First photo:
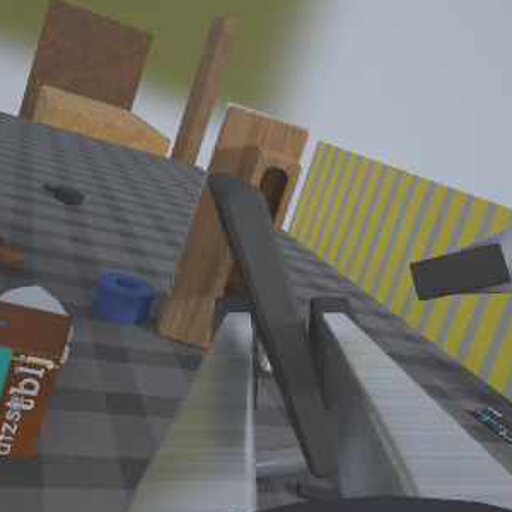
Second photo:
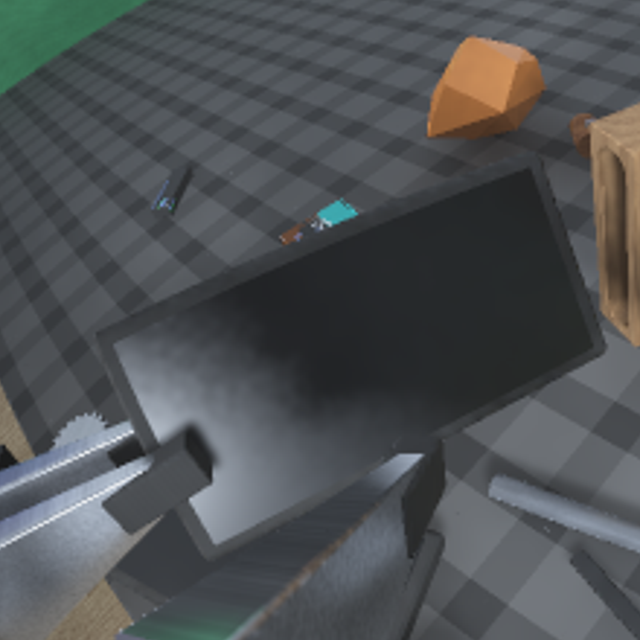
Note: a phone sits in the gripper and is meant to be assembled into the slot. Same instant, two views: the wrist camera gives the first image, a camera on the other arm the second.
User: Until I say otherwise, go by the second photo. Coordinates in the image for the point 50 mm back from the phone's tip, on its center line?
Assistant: (423, 319)
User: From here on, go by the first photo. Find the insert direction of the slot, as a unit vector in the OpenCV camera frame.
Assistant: [-0.04, -0.15, 0.99]
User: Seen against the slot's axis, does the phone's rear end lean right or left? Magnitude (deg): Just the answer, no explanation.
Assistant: right, 4°
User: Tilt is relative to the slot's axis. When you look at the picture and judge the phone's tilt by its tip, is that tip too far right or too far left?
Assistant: The tip is too far left.
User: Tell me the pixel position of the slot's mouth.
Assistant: (254, 239)
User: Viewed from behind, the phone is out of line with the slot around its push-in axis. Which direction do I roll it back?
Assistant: Clockwise
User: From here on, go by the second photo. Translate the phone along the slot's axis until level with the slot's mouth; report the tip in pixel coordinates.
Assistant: (601, 237)
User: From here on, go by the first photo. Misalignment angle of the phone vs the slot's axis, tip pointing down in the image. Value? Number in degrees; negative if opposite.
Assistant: 5
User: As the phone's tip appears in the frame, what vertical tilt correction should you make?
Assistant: Tip tilted up
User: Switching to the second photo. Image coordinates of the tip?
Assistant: (569, 253)
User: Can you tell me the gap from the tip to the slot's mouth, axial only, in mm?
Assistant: 12 mm
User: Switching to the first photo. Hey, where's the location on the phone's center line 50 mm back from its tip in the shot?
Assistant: (249, 264)
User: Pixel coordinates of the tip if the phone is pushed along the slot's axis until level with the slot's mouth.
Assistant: (238, 237)
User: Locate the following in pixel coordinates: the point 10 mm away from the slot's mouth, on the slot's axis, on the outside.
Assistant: (255, 244)
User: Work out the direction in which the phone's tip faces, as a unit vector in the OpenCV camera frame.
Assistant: [-0.11, -0.06, 0.99]
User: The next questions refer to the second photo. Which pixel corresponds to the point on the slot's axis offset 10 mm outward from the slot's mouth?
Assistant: (588, 259)
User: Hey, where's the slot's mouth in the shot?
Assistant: (614, 246)
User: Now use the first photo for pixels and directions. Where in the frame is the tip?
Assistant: (238, 243)
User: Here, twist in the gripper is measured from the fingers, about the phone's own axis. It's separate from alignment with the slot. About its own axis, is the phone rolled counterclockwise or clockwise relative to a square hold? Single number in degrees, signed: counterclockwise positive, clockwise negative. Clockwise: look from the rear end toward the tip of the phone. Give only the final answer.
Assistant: 18
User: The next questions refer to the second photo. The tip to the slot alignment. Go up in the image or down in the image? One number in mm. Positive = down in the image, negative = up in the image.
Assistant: 4
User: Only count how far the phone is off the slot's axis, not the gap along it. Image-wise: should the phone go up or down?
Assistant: Down
